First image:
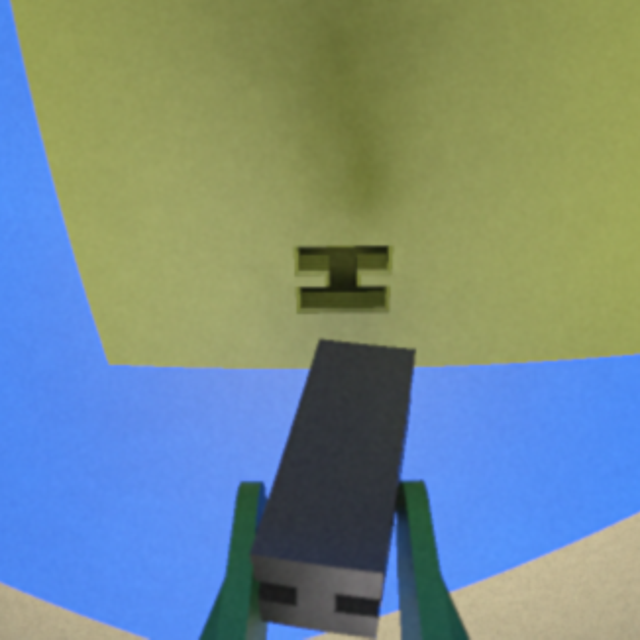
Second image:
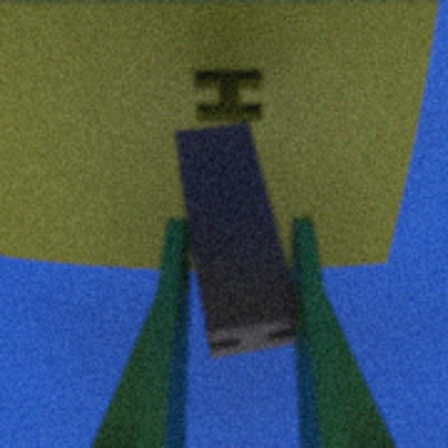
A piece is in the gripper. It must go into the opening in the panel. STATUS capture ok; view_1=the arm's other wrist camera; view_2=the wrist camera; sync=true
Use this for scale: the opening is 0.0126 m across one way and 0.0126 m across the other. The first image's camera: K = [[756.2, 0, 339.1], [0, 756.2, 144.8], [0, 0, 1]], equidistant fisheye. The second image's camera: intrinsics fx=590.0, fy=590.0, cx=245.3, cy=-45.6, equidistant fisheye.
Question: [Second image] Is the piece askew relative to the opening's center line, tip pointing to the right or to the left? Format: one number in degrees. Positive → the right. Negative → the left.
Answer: -11
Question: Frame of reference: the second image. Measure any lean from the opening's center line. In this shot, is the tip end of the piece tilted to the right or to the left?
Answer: It's tilted to the left.
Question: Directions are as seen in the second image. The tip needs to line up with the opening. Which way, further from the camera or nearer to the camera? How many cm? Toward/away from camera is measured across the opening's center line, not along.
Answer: further, 0.15 cm
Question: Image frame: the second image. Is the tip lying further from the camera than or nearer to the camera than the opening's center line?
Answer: nearer
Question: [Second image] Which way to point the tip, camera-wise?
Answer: Away from the camera.
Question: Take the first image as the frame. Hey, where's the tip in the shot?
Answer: (365, 380)
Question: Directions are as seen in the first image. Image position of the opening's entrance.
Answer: (343, 281)
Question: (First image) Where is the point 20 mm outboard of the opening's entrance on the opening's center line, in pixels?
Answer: (346, 394)
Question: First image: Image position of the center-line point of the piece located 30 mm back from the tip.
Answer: (323, 567)
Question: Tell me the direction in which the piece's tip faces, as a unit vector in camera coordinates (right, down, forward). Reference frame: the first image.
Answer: [0.16, -0.38, 0.91]
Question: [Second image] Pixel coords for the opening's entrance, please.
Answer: (228, 98)
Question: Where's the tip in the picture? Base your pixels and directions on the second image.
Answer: (212, 148)
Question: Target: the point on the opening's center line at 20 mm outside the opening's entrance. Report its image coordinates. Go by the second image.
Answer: (227, 168)
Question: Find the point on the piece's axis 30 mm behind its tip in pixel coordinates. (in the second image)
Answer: (247, 313)
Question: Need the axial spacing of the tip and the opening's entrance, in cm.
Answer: 1.68 cm
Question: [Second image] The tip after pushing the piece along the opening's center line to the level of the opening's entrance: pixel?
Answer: (215, 91)
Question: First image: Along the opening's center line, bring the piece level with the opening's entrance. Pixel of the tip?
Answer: (360, 288)
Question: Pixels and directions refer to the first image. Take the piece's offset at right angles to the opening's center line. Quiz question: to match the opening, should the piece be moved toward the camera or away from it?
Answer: Toward it
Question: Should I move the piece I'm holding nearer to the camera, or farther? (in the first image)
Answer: I should move it nearer.
